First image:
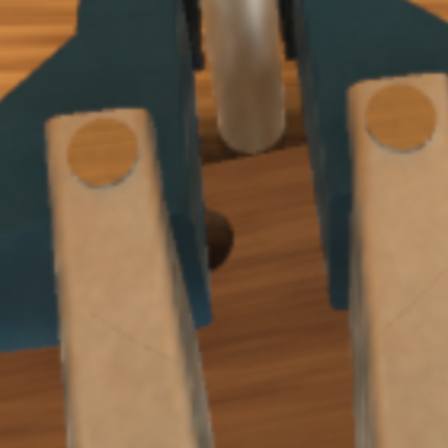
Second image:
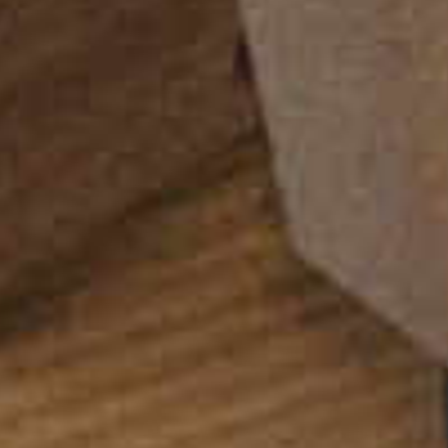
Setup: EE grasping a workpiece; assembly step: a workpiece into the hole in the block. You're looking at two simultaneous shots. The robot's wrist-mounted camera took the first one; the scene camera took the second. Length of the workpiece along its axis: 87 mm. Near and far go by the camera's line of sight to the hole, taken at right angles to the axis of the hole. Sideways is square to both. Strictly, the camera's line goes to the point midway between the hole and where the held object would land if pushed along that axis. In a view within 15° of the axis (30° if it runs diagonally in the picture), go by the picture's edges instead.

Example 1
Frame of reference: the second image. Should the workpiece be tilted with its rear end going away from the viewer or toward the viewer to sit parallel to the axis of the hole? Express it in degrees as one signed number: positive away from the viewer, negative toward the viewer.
+6

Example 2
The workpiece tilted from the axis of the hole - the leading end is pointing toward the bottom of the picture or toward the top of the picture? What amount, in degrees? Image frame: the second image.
4° up

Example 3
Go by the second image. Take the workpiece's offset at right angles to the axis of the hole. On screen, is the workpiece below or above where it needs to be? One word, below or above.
below

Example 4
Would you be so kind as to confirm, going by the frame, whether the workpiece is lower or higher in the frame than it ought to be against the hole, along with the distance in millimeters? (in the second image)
Lower, 12 mm

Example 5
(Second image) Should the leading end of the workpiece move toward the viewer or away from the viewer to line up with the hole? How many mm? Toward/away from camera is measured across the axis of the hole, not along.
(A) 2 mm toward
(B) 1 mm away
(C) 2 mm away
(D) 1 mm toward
B

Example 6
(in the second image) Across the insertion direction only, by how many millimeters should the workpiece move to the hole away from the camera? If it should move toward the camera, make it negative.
+1 mm

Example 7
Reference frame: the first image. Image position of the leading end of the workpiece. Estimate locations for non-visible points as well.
[251, 124]

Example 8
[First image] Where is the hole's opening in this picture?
[200, 241]

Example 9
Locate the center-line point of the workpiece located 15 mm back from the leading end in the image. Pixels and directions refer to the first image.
[244, 59]

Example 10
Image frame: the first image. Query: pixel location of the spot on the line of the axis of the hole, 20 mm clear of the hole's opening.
[163, 164]

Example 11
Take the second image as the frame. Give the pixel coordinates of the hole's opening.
[258, 49]

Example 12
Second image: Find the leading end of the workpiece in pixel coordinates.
[279, 193]

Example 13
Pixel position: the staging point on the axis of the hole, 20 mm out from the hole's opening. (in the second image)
[399, 133]

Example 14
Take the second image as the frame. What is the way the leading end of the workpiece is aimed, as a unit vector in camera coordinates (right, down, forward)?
[-0.62, -0.54, 0.58]

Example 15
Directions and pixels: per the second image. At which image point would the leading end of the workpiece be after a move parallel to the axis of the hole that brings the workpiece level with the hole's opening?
[197, 143]

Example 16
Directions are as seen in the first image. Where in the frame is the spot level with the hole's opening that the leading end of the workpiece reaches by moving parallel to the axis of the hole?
[268, 171]
